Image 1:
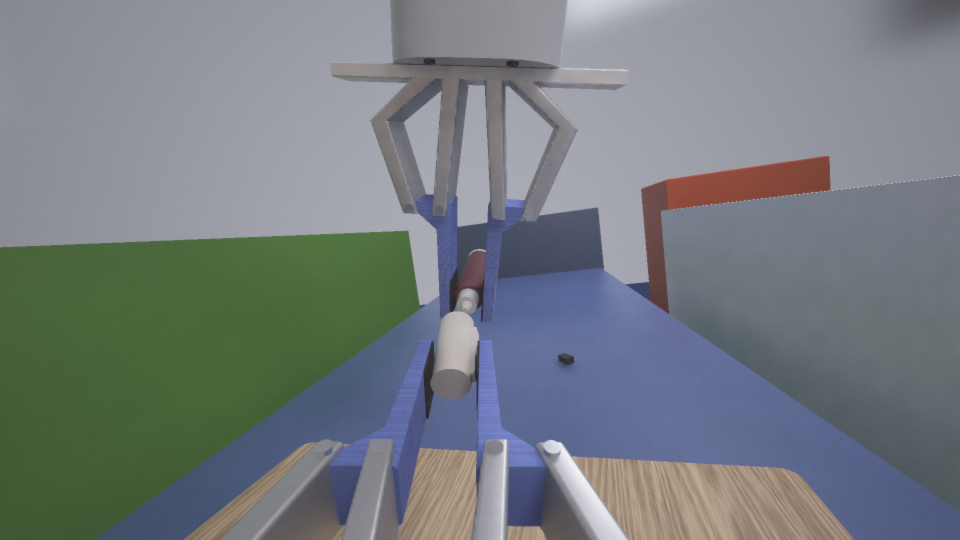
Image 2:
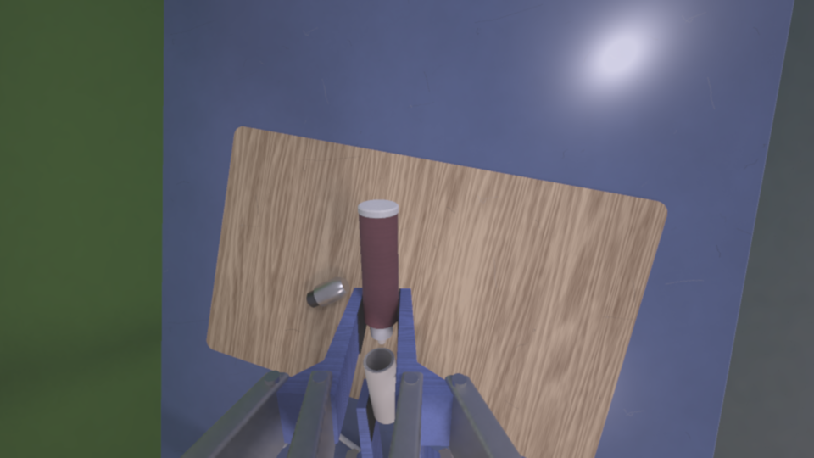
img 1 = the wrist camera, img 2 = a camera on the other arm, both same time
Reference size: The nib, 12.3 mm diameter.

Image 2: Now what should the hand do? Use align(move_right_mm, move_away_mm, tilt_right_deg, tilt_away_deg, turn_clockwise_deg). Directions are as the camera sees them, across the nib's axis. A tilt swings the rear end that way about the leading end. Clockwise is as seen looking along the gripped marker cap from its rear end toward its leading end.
align(1.7, -1.2, -6, -3, 0)
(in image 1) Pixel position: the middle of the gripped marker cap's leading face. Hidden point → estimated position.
(457, 324)
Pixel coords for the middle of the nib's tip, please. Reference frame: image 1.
(464, 310)
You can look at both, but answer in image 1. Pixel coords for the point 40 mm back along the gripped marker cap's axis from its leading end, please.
(451, 384)
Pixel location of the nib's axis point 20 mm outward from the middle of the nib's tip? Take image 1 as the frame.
(458, 331)
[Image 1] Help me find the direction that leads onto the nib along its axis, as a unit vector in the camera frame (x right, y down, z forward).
[0.11, -0.40, 0.91]
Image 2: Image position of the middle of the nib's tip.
(381, 341)
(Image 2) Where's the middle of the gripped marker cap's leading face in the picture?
(378, 359)
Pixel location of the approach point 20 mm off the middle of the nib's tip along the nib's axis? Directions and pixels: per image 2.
(382, 371)
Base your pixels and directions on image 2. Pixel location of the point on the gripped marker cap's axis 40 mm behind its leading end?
(387, 409)
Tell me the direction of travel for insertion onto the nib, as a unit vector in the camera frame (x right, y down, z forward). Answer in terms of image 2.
[0.01, -0.93, -0.36]
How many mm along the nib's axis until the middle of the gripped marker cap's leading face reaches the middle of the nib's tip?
12.5 mm
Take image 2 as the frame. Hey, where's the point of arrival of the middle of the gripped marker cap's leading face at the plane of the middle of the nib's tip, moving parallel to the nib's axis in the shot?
(378, 340)
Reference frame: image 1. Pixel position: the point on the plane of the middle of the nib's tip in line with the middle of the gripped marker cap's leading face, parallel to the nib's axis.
(461, 312)
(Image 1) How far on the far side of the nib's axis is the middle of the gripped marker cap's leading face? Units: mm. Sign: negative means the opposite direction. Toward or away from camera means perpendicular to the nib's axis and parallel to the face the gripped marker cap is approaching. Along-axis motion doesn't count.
1.4
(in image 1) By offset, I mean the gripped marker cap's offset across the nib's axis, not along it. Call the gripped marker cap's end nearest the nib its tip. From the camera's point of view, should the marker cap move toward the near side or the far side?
Toward the near side.
